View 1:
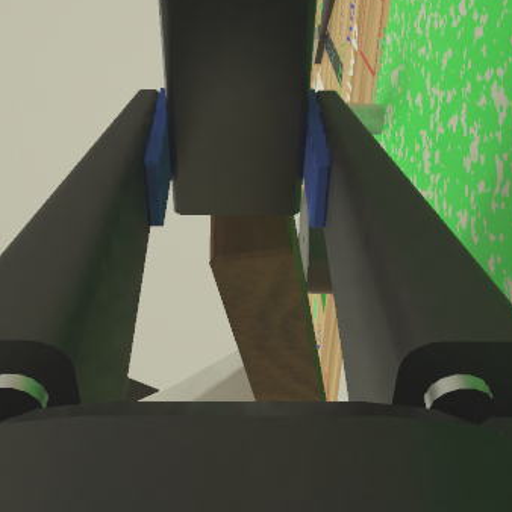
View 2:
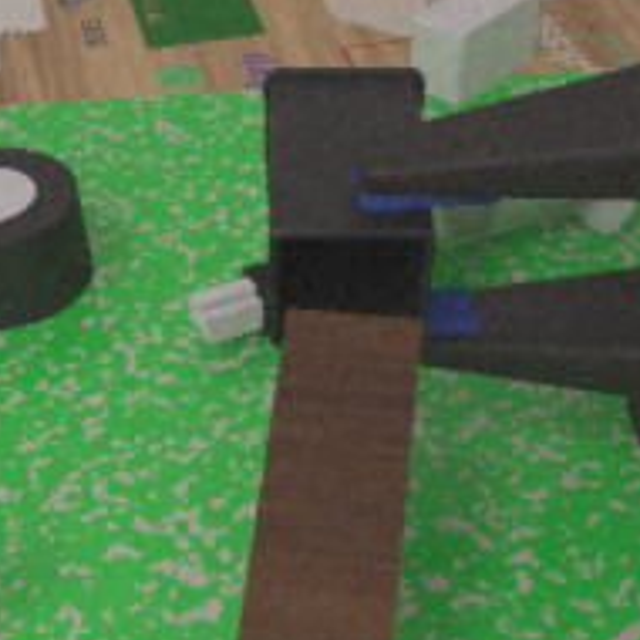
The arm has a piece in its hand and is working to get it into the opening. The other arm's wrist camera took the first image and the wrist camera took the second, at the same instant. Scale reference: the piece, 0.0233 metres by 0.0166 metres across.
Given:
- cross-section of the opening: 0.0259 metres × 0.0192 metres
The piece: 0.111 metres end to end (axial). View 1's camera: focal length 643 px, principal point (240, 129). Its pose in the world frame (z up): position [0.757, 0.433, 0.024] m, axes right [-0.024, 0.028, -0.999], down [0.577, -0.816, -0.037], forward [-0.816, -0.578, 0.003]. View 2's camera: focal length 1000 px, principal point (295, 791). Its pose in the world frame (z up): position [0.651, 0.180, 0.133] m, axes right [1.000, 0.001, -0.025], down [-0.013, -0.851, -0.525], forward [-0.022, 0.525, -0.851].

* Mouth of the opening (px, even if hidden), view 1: (237, 165)
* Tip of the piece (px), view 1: (249, 210)
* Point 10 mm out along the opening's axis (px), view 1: (237, 203)
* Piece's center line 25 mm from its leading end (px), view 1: (266, 280)
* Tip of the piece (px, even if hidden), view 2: (353, 346)
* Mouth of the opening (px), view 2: (349, 294)
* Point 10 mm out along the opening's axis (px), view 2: (350, 328)
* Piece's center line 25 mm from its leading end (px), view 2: (339, 460)
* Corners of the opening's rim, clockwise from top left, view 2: (277, 242), (426, 242), (414, 341), (279, 341)
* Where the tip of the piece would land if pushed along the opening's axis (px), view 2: (351, 306)
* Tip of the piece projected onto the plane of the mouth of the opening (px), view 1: (249, 166)
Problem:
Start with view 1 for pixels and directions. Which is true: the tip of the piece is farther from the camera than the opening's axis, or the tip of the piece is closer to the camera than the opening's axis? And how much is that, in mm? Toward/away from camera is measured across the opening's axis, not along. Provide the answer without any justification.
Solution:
1 mm closer
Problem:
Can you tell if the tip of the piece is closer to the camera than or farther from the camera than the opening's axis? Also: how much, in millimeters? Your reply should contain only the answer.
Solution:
1 mm closer
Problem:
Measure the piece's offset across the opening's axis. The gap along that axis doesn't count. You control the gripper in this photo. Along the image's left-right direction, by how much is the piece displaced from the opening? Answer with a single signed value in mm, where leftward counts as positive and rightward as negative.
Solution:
-2 mm
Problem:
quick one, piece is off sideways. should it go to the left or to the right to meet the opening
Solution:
to the left
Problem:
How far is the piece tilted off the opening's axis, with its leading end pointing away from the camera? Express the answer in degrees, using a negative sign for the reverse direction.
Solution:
-7
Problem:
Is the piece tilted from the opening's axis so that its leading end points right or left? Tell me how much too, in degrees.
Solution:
10° left
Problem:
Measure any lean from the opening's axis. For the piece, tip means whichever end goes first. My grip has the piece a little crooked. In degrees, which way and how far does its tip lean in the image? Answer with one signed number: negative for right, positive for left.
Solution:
10°
